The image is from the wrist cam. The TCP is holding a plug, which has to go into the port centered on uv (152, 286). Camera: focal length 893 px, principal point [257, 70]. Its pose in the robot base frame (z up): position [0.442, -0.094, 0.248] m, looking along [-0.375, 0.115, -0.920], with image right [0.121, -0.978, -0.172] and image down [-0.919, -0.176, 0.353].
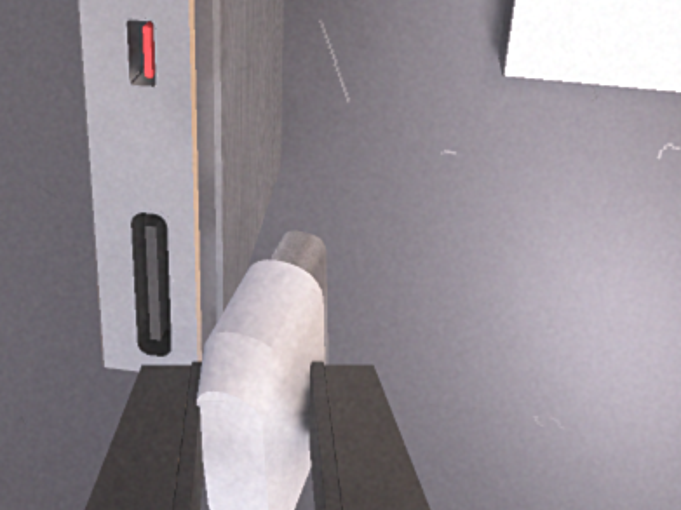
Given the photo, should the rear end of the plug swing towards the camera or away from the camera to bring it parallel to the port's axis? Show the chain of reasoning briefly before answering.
If it were straight, the plug would be seen about 37° from end-on
It's seen about 48° from end-on
Its rear end leans 48 - 37 = 11° away from the camera, so its leading end points towards the camera
=> towards
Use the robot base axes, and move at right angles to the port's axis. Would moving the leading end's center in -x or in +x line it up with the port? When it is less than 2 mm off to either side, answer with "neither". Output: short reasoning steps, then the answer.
Move right ≈ -27.6 mm, along [-0.18, -0.98, 0.00]
Move away from the camera ≈ 26.1 mm, along [-0.98, 0.18, 0.00]
x: -27.6 × -0.18 + 26.1 × -0.98 = -20.6 mm
=> -x
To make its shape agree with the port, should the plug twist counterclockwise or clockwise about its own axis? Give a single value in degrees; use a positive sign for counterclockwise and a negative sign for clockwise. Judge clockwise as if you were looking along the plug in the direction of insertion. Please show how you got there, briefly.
Across its leading end, its midline runs from [286, 308] to [328, 318]
Matched to the port, that would run from [286, 307] to [328, 318]
So it's rolled about 1° counterclockwise
=> -1
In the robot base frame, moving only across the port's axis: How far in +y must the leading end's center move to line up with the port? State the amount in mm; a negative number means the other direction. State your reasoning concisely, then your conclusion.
Move right ≈ -27.6 mm, along [-0.18, -0.98, 0.00]
Move away from the camera ≈ 26.1 mm, along [-0.98, 0.18, 0.00]
y: -27.6 × -0.98 + 26.1 × 0.18 = 31.7 mm
=> +31.7
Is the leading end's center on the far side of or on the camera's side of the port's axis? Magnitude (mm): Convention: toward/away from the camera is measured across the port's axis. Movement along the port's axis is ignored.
camera's side, 26.1 mm
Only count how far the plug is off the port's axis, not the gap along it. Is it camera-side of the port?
Yes.
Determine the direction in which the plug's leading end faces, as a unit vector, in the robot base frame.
[0.17, -0.19, -0.97]
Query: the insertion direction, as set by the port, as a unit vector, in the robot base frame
[0.00, 0.00, -1.00]
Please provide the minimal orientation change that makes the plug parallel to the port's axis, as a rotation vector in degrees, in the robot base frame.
[11, 10, 0]
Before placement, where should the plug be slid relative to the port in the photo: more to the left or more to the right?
It should be slid more to the left.
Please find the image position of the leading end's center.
[306, 313]
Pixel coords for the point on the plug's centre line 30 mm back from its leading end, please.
[234, 466]
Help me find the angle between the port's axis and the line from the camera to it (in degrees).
38 deg
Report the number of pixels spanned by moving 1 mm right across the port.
5.0
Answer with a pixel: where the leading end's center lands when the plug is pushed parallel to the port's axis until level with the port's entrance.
[323, 229]
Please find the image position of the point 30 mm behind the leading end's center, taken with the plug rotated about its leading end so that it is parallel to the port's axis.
[279, 452]
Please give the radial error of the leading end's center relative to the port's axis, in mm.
38.0 mm
